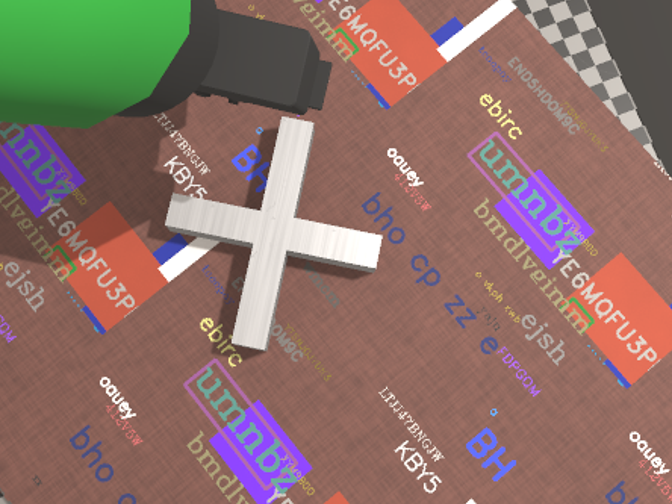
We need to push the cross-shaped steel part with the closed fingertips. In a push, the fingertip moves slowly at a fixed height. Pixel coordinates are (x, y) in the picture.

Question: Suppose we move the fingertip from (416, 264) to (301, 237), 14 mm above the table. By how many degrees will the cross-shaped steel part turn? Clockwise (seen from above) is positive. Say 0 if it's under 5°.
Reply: 0
